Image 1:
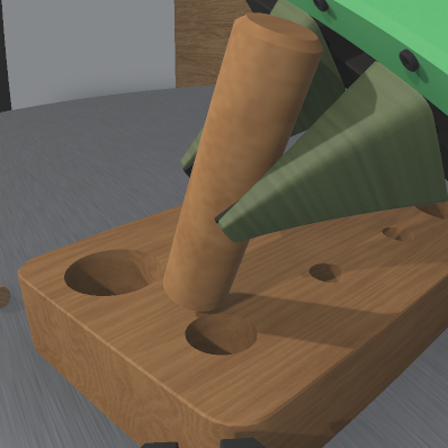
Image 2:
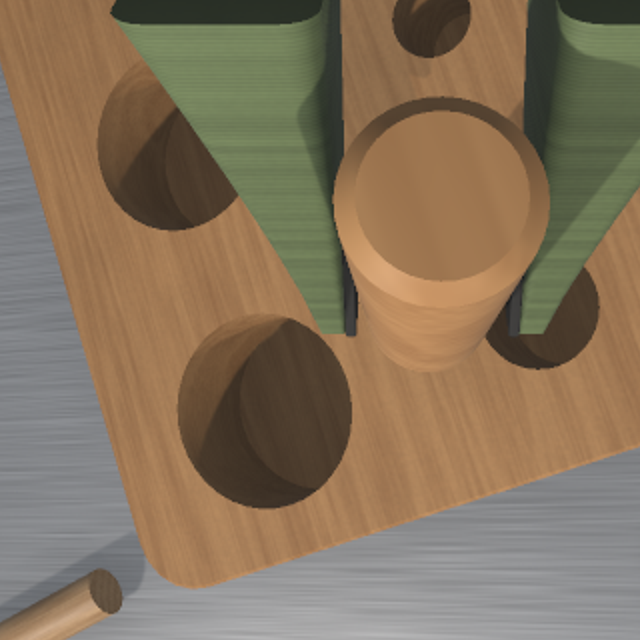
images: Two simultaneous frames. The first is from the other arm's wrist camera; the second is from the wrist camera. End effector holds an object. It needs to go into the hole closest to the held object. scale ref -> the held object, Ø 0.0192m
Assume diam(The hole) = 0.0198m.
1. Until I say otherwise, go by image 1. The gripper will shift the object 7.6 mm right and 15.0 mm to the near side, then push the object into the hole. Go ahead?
No. Swing the object's back end 14° left and 15° to the far side, pivoting on its leading end. Then make that move, and push it straight in.
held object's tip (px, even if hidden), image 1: (194, 291)
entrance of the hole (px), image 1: (221, 333)
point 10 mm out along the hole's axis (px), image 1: (221, 301)
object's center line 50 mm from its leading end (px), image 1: (242, 143)
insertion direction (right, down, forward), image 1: [0.00, 0.82, 0.58]
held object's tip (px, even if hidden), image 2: (427, 313)
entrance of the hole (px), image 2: (537, 307)
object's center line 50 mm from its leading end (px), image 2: (434, 256)
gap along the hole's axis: 4.5 mm
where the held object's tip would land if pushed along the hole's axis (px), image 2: (436, 313)
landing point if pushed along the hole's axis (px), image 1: (194, 304)
